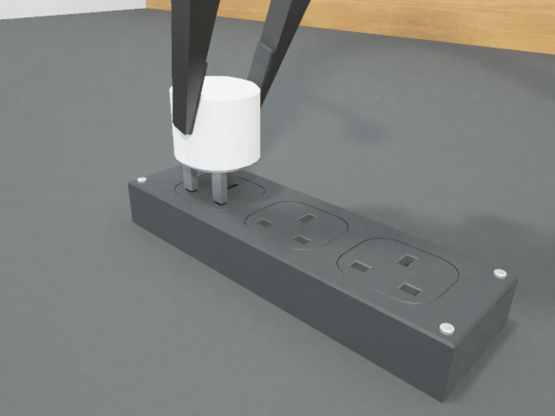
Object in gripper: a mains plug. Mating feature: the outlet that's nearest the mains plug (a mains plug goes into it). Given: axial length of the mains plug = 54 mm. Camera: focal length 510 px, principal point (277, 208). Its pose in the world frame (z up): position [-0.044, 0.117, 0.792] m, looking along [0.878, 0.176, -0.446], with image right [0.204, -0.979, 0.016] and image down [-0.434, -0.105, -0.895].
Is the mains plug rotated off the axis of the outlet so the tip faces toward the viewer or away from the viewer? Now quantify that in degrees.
0°
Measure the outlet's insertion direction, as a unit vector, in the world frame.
[0.00, 0.00, -1.00]
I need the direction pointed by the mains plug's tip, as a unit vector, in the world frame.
[0.00, 0.00, -1.00]
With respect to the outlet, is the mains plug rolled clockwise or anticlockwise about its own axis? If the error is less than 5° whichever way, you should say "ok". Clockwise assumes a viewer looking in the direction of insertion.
ok
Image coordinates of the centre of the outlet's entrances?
(219, 189)
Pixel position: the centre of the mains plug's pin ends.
(219, 189)
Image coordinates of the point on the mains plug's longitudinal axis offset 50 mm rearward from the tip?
(215, 93)
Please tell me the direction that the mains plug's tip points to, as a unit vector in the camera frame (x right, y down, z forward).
[-0.02, 0.89, 0.45]
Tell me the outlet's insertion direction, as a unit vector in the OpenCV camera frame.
[-0.02, 0.89, 0.45]
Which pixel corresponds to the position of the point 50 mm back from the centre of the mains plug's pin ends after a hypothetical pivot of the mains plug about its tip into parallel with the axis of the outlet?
(215, 93)
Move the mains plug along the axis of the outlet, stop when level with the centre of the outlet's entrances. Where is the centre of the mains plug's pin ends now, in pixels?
(219, 189)
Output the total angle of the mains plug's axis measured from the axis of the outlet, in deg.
0°
